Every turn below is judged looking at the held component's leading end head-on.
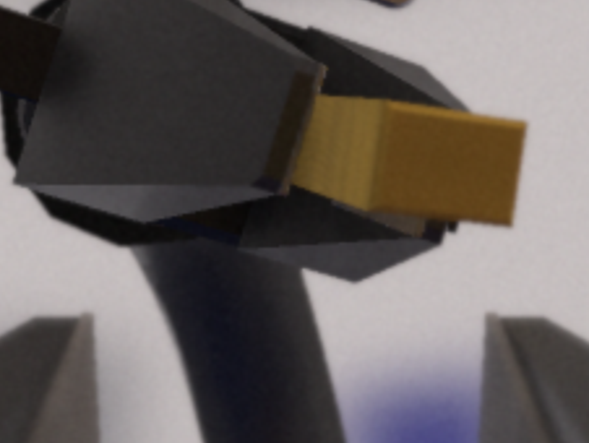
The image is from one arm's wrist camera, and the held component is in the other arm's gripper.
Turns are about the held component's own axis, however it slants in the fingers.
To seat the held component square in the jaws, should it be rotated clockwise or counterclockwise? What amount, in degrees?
10° clockwise
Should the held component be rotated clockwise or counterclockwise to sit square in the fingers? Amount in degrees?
10° clockwise
